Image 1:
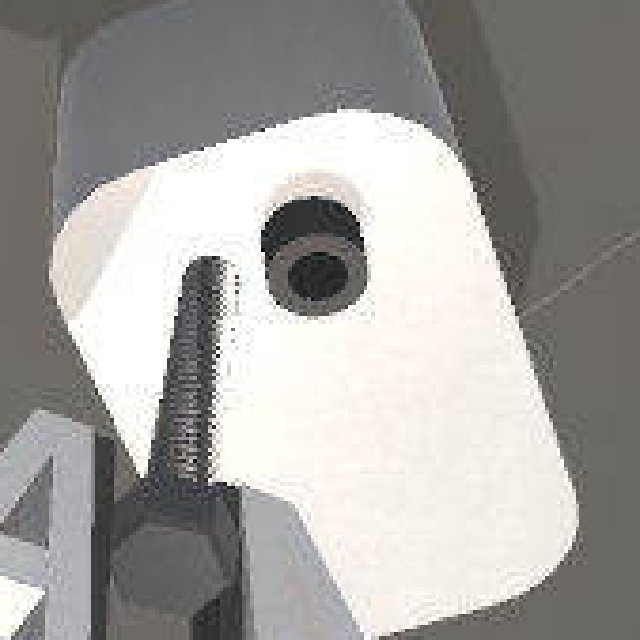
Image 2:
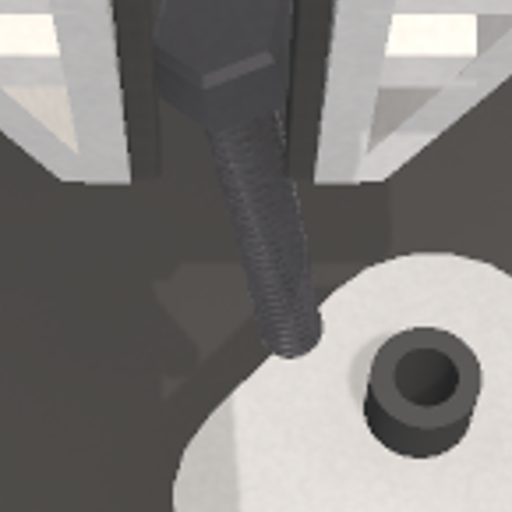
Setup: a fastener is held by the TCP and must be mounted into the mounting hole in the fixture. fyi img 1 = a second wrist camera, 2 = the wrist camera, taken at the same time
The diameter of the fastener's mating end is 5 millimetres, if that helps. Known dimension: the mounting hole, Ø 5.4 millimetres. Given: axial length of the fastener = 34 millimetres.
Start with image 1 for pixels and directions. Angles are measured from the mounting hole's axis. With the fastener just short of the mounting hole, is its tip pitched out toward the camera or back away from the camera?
Back away from the camera
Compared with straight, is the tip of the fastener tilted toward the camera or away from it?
The tip is tilted 7° away from the camera.
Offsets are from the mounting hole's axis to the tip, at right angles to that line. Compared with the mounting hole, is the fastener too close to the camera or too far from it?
Too close
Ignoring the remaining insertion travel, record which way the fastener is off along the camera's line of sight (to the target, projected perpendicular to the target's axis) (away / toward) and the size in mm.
Toward, 6.8 mm
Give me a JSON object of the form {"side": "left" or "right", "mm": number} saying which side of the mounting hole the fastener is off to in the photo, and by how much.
{"side": "left", "mm": 9.2}
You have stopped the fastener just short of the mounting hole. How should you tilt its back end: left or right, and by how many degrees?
Right, 7°
